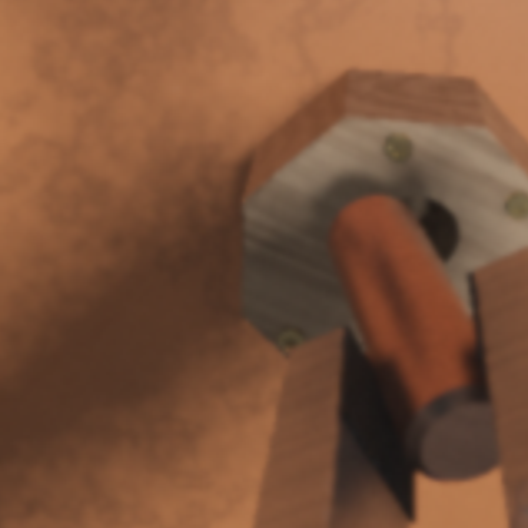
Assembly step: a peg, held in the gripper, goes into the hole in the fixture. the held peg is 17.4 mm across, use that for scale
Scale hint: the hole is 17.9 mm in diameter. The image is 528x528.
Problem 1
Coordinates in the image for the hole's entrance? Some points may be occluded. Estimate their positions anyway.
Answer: x=416, y=235
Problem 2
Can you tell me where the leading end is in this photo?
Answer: x=371, y=234
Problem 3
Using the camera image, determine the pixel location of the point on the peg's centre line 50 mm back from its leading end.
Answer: x=446, y=392
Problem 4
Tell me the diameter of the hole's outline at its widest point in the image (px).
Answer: 87 px
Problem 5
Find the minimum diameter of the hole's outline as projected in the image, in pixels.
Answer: 77 px
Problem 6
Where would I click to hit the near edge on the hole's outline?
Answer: x=415, y=196
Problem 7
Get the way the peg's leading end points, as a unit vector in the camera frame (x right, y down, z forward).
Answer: [-0.18, -0.52, 0.83]
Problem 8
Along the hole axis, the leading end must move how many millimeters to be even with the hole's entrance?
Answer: 17.5 mm
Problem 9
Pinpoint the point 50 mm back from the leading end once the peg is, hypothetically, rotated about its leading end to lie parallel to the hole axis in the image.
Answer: x=367, y=397
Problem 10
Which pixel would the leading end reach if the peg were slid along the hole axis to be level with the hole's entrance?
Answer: x=372, y=193
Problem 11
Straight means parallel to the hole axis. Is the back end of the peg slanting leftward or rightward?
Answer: It slants rightward.
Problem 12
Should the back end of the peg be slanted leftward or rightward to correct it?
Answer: It should be slanted leftward.
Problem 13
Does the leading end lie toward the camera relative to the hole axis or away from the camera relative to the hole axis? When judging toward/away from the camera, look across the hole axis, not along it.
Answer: Toward
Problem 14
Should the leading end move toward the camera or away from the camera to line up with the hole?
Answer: Away
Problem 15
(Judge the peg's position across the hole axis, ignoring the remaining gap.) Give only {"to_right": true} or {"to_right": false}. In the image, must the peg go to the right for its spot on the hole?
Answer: {"to_right": true}
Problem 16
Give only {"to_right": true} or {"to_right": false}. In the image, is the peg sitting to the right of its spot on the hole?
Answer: {"to_right": false}
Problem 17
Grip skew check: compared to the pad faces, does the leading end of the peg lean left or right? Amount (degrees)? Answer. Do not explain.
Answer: Left, 12 degrees
